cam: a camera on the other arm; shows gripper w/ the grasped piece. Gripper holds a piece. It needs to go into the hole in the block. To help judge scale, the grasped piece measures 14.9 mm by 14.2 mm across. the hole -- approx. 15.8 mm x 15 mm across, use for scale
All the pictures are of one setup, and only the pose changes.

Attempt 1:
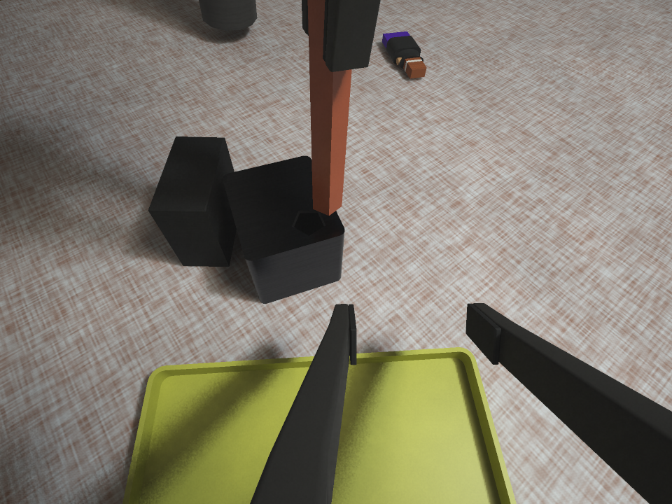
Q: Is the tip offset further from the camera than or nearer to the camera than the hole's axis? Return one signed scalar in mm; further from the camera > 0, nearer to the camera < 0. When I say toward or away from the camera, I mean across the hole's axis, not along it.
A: 3.4
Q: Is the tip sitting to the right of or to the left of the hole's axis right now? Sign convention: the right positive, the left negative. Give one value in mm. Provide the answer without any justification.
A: 9.6
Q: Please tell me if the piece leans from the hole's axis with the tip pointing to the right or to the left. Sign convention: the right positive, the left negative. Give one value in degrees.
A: -1

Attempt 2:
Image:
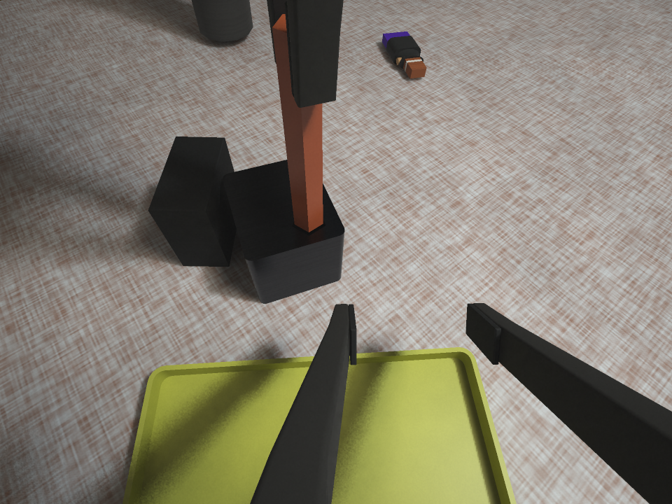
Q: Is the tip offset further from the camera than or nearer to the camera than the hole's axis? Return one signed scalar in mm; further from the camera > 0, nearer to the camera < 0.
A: 0.0
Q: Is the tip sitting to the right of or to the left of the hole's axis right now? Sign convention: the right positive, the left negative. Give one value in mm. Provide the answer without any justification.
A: 0.0
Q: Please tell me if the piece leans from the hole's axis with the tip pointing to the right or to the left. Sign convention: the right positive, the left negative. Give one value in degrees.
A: 0

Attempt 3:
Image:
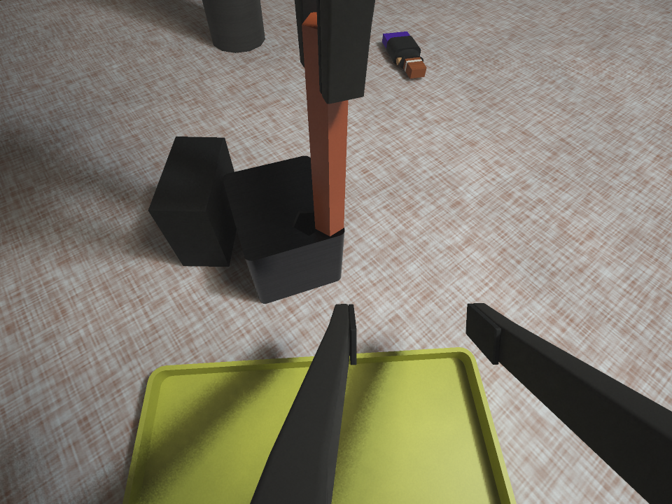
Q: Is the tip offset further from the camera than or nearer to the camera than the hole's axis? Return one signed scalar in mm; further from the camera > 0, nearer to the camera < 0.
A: -3.5
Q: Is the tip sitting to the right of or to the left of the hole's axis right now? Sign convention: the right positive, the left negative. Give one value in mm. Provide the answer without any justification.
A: 10.8
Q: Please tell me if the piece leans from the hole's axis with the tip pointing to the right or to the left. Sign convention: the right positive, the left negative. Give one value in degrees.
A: 1

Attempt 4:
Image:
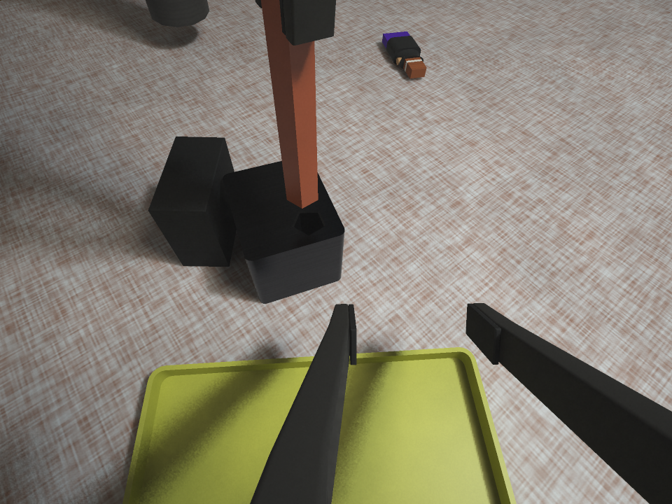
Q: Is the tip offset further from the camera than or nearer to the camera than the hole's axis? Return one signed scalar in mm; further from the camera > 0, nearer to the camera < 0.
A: -0.5
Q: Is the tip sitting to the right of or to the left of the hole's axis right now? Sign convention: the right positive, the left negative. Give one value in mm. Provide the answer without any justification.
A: -2.2
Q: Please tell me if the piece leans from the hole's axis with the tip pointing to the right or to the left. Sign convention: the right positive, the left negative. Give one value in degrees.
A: 0

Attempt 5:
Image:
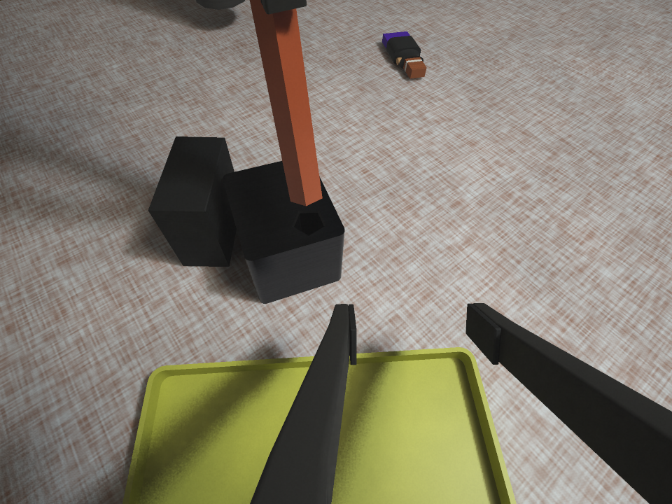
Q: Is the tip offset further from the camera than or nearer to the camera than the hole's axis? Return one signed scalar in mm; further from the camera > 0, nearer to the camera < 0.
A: -4.6
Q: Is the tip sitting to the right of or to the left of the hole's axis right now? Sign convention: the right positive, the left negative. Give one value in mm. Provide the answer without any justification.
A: -0.4
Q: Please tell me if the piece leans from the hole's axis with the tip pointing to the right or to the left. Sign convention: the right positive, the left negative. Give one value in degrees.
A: 5

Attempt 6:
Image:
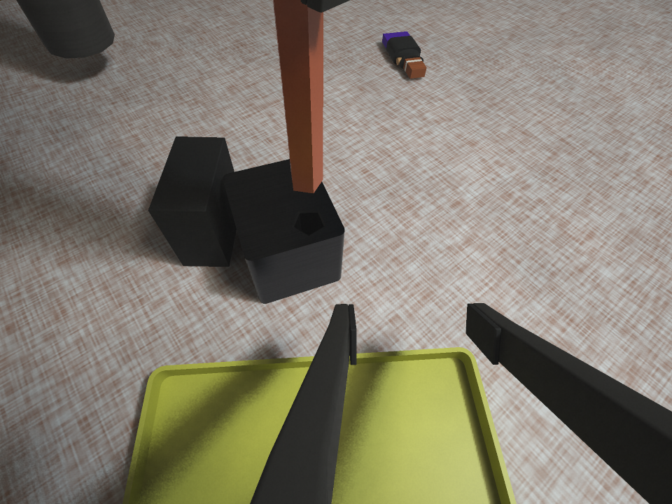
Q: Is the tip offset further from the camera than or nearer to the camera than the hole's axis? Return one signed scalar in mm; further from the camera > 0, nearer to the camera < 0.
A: -0.2
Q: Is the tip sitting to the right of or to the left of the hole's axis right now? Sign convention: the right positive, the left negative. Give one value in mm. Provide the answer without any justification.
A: -0.2
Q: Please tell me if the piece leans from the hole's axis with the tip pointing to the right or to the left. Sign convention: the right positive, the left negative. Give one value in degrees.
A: 0

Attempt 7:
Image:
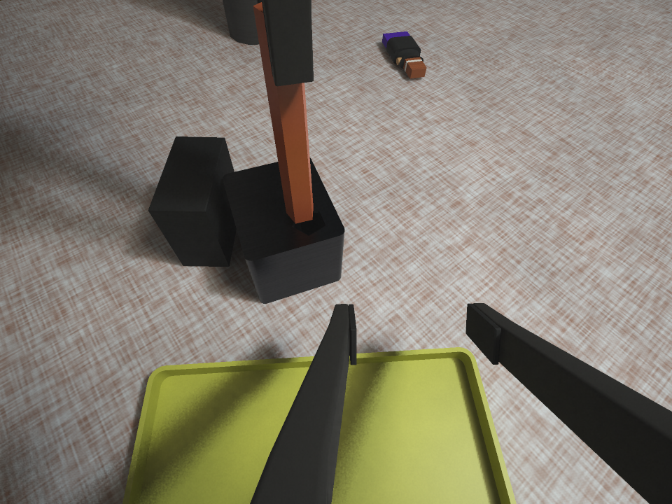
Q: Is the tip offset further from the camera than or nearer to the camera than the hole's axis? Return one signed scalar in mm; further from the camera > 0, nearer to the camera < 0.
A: 4.6
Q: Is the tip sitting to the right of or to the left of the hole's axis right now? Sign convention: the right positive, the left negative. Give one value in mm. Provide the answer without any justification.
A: -3.8
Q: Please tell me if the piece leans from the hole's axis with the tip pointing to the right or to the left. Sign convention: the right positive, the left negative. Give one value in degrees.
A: 1

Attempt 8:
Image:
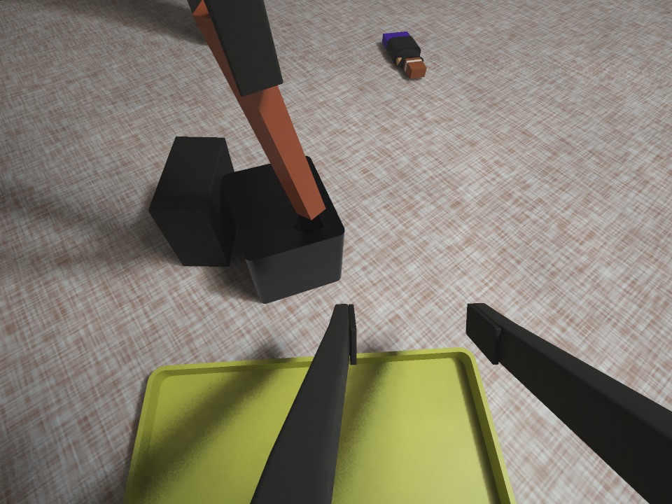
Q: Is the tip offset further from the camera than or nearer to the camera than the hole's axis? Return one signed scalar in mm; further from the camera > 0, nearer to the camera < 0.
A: -1.2
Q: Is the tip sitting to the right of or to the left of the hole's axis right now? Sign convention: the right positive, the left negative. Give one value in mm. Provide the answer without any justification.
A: 1.6
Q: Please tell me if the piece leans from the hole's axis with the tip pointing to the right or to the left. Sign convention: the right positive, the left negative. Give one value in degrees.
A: 13
